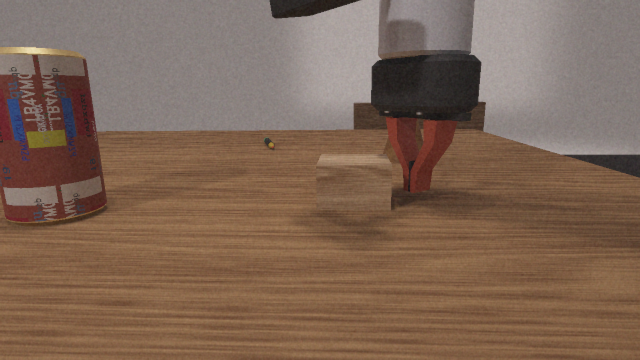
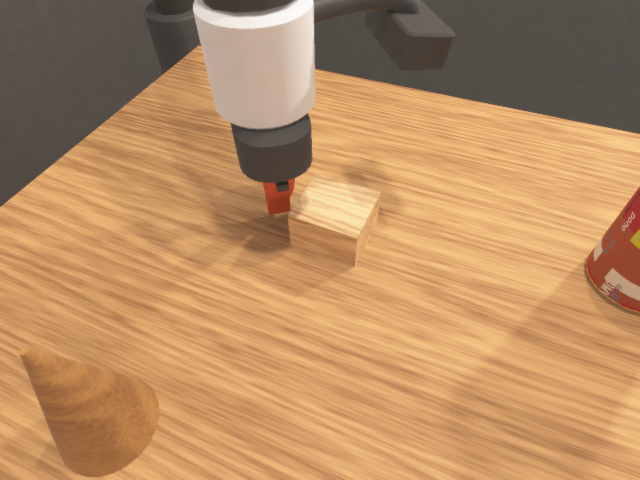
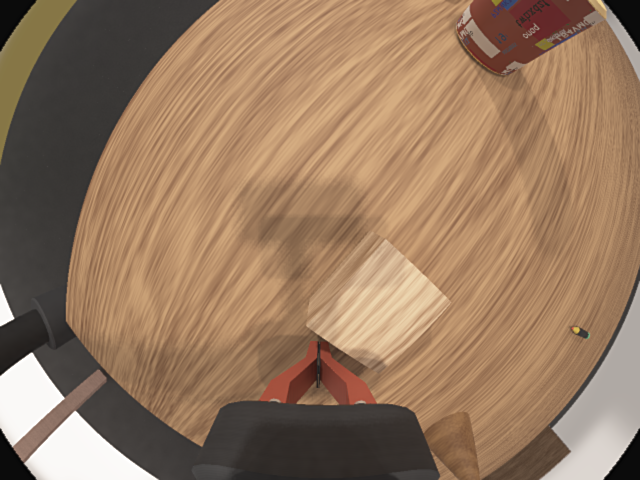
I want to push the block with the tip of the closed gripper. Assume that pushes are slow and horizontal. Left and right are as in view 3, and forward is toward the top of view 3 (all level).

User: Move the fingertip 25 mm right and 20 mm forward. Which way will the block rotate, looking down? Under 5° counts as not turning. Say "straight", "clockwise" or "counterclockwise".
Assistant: counterclockwise
